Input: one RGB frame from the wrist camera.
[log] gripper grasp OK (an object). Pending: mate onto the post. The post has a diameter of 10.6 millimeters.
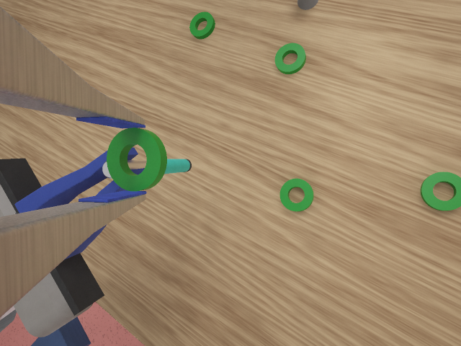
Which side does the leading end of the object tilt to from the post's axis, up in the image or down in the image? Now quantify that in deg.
0°
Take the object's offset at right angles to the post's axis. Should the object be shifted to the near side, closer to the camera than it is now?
No
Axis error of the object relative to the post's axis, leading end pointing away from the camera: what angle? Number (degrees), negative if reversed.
-4
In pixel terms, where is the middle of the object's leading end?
(140, 159)
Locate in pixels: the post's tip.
(109, 169)
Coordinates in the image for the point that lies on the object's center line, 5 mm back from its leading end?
(134, 159)
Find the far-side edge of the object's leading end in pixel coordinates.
(114, 160)
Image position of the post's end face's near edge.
(116, 169)
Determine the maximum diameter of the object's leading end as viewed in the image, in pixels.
61
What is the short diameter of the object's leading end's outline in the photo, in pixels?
52
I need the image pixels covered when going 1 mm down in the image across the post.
1.7
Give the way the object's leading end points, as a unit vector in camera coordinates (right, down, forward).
[0.31, -0.04, 0.95]
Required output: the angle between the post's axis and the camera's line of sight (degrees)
36
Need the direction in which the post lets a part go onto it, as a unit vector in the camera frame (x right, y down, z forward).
[0.24, -0.04, 0.97]
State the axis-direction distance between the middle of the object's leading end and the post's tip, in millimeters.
4
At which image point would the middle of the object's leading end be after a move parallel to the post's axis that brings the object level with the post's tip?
(144, 159)
